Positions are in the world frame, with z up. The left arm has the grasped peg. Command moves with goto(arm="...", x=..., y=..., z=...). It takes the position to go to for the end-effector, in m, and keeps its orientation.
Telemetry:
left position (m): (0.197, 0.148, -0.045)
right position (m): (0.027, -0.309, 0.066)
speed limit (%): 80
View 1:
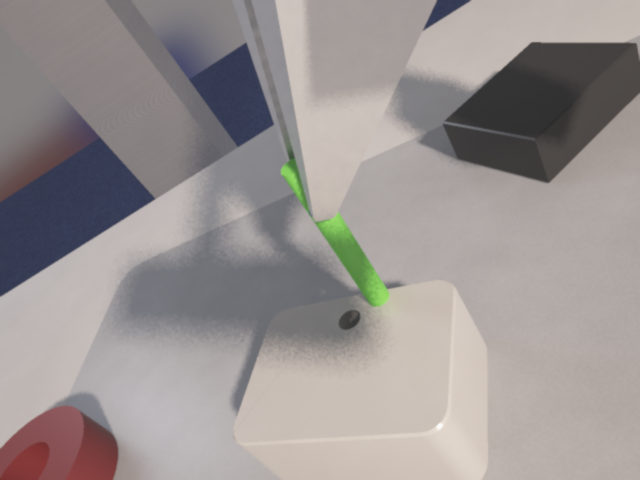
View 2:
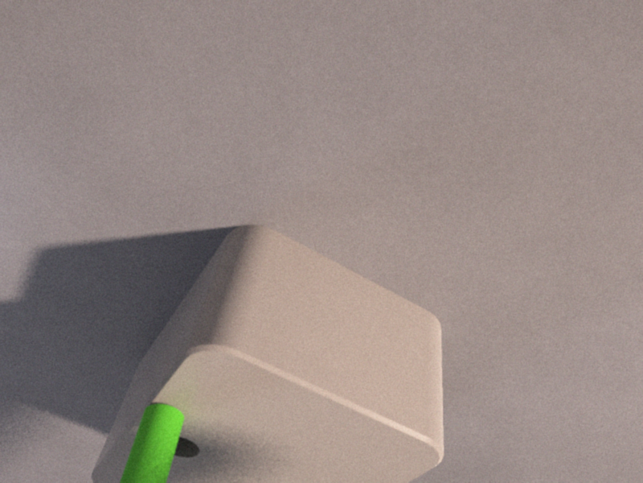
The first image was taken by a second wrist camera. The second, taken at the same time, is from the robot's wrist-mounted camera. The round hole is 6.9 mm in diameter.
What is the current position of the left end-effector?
(0.197, 0.148, -0.045)
